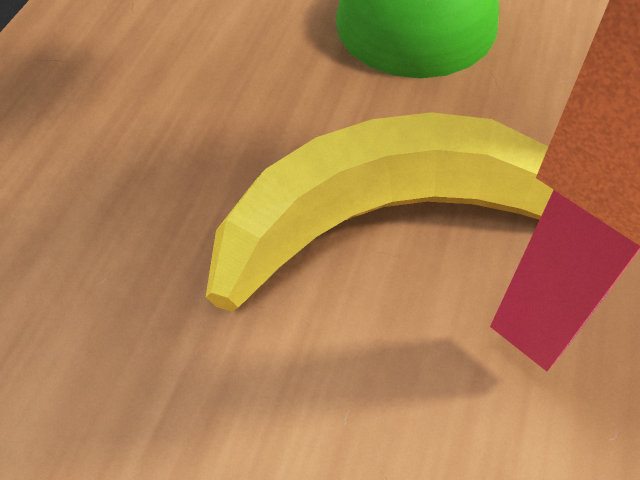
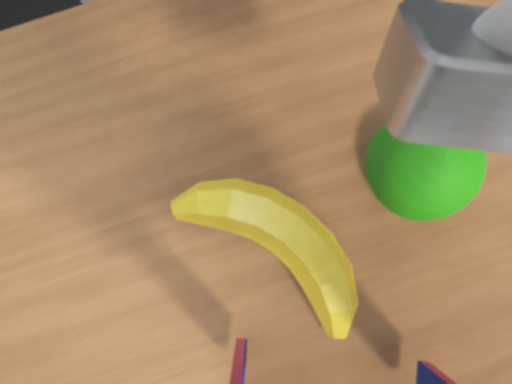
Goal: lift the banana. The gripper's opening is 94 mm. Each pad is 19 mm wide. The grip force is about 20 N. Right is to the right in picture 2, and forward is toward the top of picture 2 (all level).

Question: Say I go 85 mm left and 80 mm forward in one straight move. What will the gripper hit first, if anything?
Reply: The banana
